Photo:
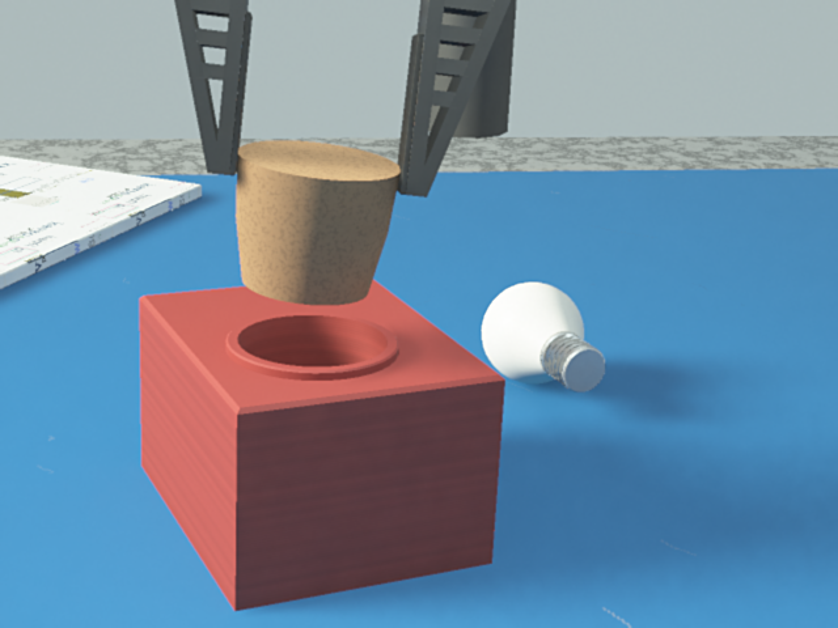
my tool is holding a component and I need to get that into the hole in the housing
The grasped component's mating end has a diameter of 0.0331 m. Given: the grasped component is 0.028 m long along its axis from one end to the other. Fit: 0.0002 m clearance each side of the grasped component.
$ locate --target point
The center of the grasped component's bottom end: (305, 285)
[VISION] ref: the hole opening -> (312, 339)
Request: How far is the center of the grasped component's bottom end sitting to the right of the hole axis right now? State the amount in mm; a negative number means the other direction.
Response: -1.9
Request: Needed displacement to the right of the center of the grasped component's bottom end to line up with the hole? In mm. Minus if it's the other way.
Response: 1.9
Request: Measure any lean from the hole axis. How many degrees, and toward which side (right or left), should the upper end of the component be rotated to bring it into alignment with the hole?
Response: 4.8° to the left
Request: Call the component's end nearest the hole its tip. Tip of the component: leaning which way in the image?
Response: Left
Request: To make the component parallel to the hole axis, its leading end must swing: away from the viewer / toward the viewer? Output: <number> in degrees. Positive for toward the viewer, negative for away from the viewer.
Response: -0.8
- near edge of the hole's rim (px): (312, 367)
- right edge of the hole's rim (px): (387, 341)
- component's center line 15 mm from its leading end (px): (312, 219)
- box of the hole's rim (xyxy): [237, 315, 387, 367]
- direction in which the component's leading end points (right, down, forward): [-0.13, 0.94, 0.31]
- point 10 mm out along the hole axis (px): (313, 297)
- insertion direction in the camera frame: [-0.05, 0.94, 0.33]
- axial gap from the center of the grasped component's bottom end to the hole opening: 13.0 mm
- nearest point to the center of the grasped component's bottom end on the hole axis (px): (314, 284)
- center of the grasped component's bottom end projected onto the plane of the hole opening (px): (304, 340)
